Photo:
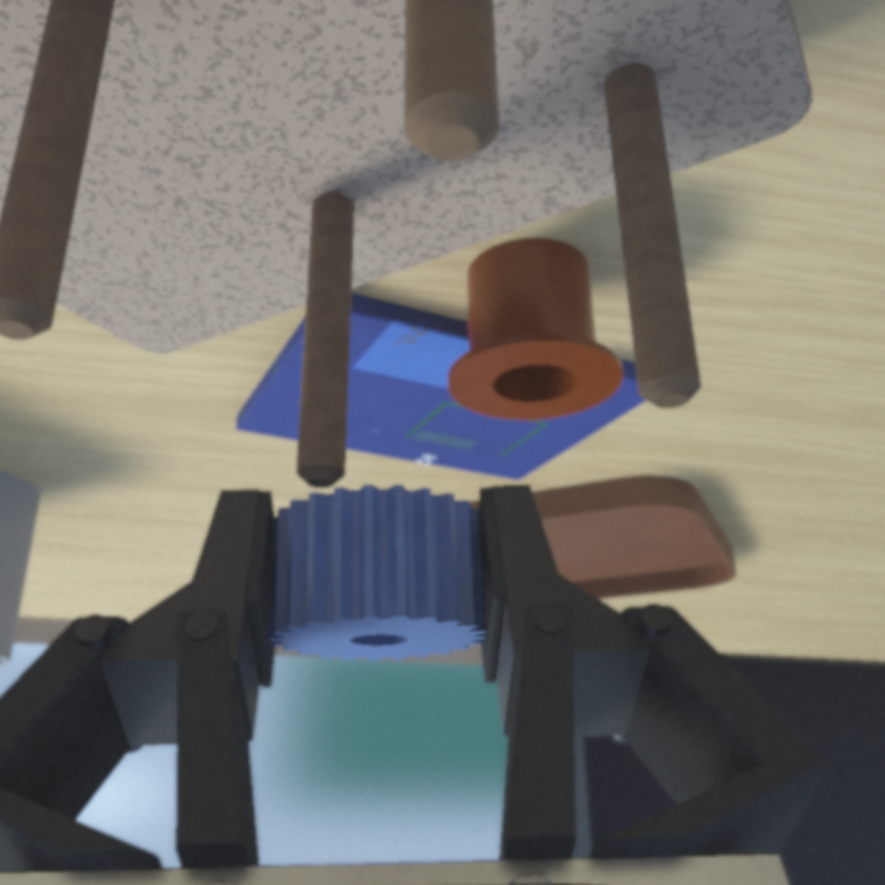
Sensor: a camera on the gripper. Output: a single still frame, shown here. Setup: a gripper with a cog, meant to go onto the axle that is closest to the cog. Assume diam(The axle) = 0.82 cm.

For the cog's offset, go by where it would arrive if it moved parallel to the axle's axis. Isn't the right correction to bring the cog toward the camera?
Yes
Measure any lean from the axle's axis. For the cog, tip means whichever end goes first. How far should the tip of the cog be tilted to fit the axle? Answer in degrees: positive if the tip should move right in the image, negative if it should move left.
+2°
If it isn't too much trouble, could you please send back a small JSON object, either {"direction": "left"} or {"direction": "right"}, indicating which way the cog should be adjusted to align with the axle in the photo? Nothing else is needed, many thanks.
{"direction": "left"}
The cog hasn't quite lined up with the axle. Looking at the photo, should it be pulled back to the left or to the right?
It should be pulled back to the left.
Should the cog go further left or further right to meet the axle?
left
